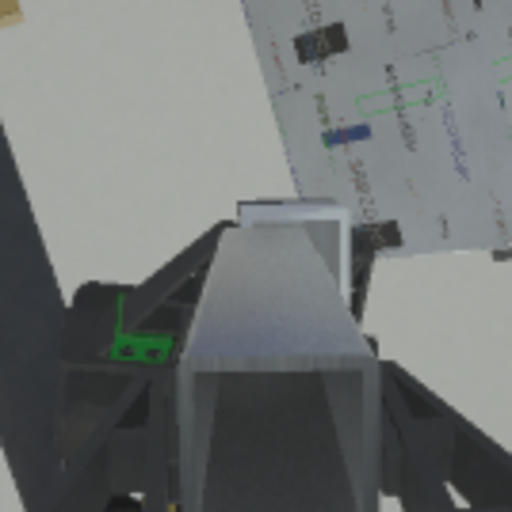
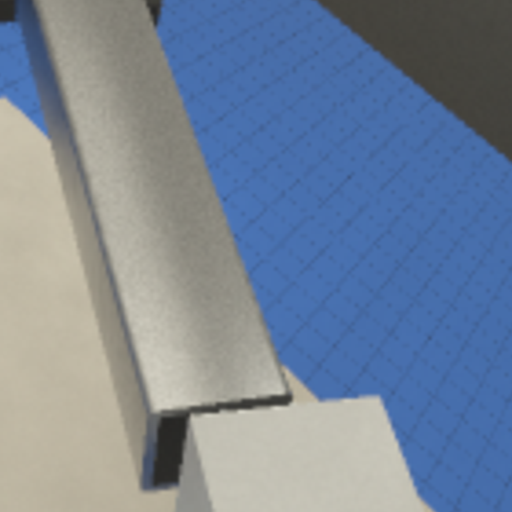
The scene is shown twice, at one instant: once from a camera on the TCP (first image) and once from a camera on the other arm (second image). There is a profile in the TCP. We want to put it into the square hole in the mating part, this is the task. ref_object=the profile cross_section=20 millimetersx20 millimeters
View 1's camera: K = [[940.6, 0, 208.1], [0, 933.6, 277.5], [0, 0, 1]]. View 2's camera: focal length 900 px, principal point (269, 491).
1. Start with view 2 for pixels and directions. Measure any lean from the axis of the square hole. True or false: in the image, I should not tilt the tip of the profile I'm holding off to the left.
False

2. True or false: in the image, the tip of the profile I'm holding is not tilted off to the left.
True

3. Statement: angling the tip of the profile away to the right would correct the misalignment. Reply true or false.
false

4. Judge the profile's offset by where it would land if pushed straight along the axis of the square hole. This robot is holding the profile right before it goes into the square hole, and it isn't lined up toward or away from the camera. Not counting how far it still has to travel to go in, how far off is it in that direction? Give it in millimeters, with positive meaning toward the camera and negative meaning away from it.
+2.9 mm

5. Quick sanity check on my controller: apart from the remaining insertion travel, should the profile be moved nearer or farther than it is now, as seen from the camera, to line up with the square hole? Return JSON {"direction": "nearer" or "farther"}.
{"direction": "farther"}

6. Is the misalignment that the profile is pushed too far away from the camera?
No

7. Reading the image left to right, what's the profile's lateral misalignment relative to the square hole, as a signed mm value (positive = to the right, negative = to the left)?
-7.0 mm

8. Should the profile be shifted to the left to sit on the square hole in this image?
No
